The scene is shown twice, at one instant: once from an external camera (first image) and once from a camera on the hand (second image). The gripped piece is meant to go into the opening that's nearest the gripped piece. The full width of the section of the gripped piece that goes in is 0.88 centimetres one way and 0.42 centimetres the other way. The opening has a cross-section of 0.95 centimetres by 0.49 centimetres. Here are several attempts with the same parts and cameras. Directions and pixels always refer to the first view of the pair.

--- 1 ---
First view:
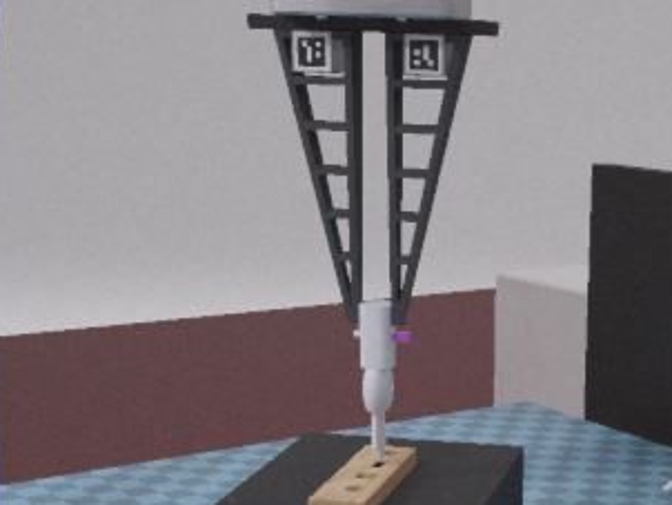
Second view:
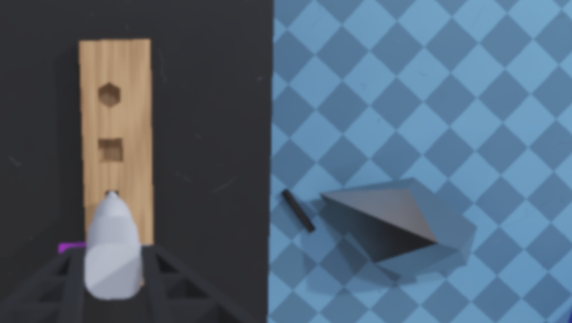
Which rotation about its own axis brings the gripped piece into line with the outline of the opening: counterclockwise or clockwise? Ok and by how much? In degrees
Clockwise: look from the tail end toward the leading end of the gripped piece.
0°
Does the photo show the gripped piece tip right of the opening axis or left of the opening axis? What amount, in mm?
0 mm
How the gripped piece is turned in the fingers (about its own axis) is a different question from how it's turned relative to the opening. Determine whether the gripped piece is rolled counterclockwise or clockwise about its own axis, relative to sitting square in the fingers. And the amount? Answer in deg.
0°
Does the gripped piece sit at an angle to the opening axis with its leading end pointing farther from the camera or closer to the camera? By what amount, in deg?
0°
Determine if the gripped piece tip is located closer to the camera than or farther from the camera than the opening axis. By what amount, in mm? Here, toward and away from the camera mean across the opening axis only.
0 mm

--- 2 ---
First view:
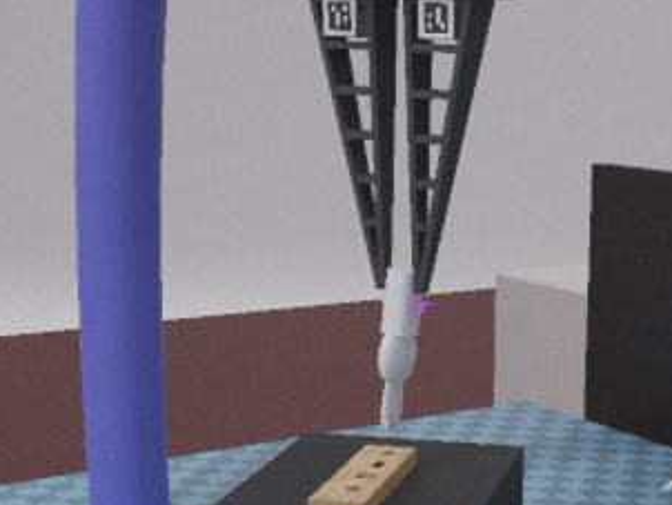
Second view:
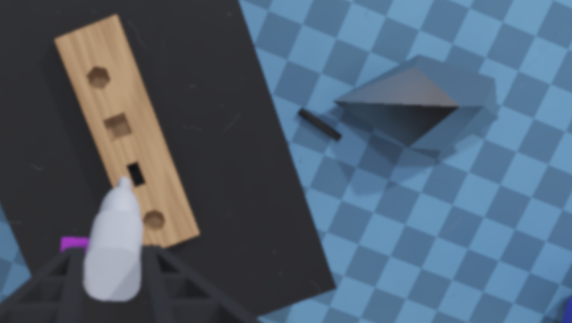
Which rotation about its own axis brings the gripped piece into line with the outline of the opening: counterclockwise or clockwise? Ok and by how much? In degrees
24° counterclockwise
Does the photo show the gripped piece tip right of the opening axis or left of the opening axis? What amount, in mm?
5 mm right
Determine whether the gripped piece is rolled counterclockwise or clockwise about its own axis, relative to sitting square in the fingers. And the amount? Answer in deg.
4° clockwise
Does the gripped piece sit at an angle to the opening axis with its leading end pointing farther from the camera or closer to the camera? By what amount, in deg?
2° closer
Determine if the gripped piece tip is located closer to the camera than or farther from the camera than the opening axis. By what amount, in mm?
2 mm closer

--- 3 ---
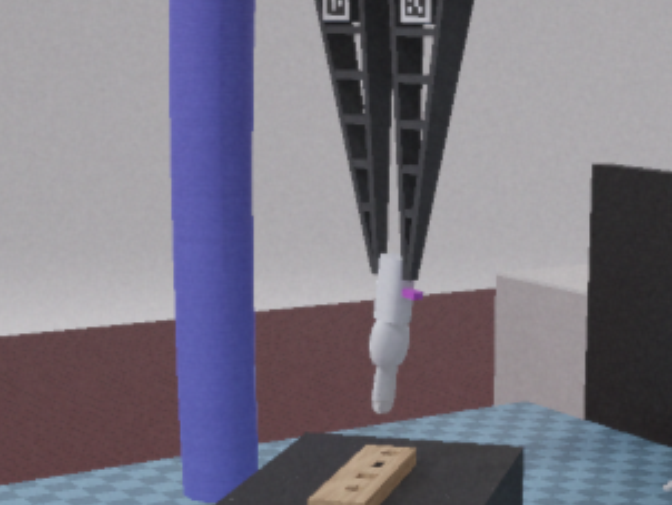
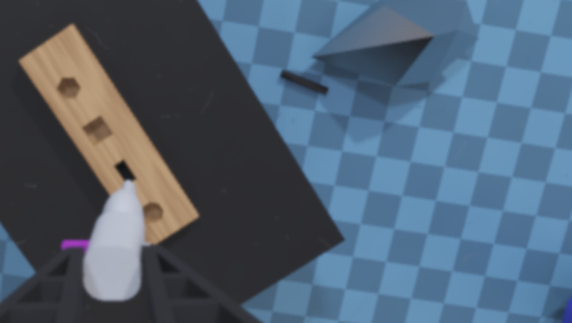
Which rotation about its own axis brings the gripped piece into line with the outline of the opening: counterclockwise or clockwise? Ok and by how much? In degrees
32° counterclockwise
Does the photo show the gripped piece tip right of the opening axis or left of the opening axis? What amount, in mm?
2 mm right
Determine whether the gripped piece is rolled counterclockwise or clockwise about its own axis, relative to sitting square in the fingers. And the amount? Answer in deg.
0°
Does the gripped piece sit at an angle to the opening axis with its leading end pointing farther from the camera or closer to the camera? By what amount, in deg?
2° farther
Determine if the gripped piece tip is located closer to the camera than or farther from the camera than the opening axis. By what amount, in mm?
3 mm farther

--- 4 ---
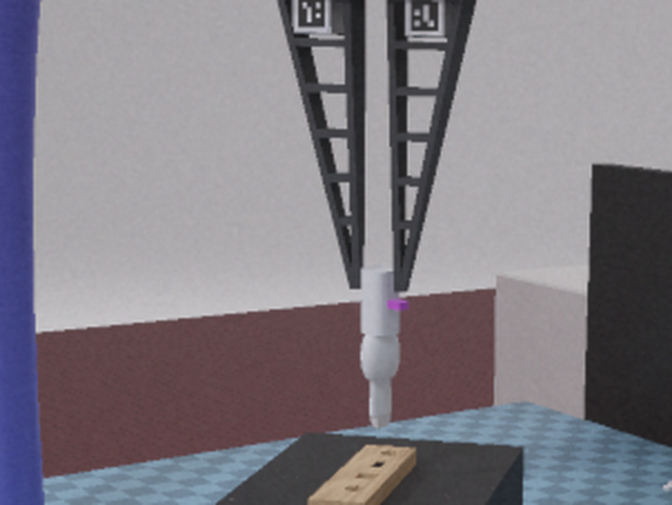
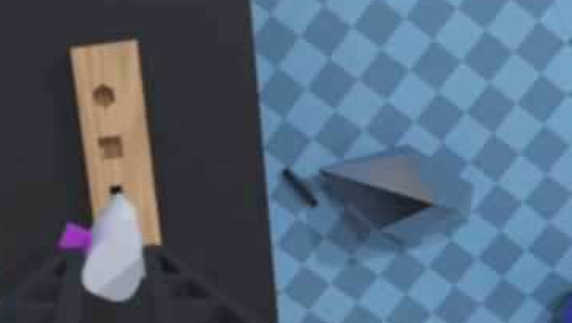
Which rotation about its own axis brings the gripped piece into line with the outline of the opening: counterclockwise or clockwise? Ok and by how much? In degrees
30° counterclockwise
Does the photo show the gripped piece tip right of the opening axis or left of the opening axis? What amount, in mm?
1 mm right
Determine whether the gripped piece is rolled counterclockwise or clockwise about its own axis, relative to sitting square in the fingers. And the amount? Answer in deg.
24° clockwise
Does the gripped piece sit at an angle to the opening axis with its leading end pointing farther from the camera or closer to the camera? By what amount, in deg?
0°
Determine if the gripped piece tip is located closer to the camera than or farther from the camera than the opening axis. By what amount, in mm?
1 mm closer

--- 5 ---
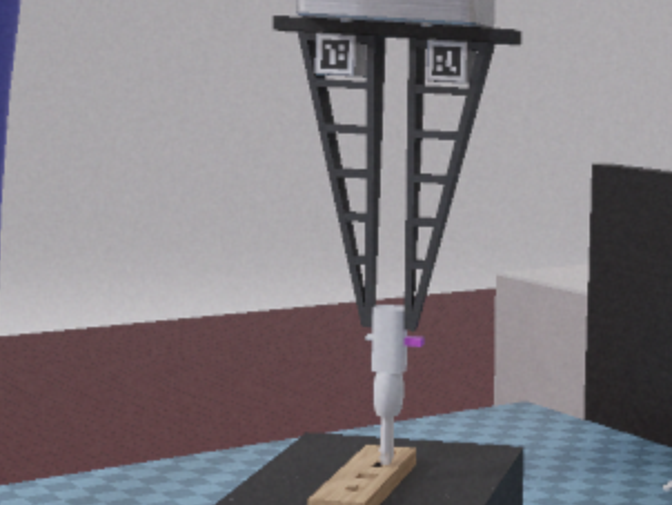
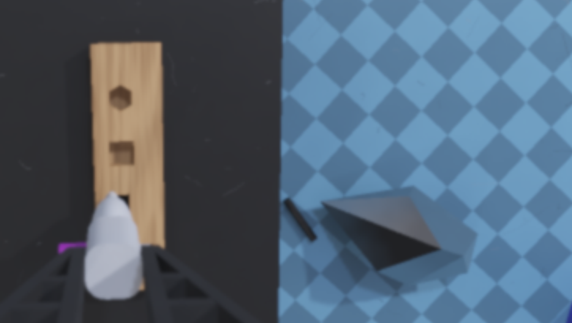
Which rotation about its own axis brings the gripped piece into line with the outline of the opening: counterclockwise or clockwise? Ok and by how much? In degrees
0°
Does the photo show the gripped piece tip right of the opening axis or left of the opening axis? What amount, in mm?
4 mm right
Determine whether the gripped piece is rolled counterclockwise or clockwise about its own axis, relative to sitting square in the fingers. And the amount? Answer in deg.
0°
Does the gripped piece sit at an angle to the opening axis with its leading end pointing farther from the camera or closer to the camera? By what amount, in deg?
1° closer
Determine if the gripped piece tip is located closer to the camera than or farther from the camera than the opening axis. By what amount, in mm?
2 mm closer
